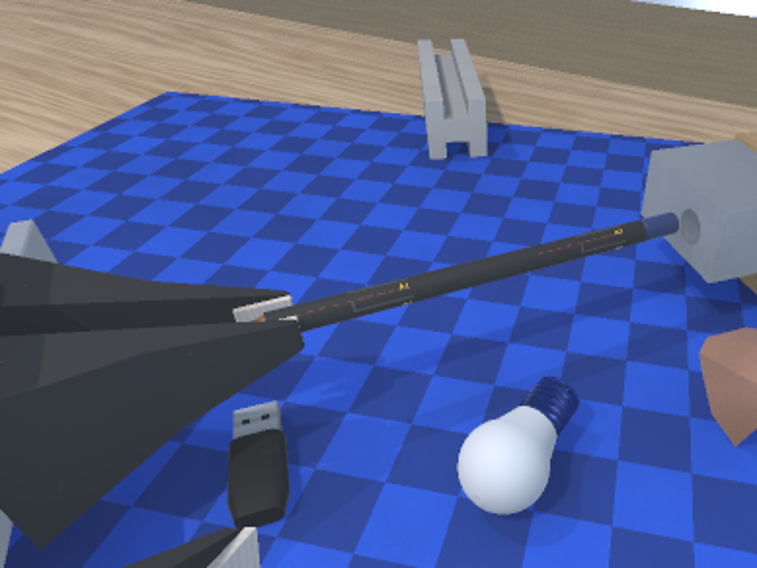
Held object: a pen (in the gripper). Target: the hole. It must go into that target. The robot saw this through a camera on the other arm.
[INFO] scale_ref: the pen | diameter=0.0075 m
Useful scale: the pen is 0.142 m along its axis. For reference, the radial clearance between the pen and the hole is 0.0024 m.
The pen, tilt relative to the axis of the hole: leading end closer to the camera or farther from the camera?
Farther

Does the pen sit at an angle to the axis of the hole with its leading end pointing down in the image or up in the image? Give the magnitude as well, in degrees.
Up, 4°

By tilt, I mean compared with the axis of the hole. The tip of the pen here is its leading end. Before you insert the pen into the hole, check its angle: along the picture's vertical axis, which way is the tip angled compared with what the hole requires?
Up

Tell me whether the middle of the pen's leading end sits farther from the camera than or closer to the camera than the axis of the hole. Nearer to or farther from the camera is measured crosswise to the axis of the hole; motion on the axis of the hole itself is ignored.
Farther
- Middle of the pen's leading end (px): (674, 222)
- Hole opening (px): (689, 227)
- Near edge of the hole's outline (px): (700, 225)
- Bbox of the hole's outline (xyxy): [679, 209, 700, 245]
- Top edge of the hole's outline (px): (687, 209)
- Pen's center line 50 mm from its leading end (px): (544, 255)
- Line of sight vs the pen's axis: 53°
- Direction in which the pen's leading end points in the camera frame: [0.90, -0.26, 0.36]
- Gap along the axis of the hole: 5 mm
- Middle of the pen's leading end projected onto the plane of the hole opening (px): (685, 220)
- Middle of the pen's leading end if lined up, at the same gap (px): (678, 229)
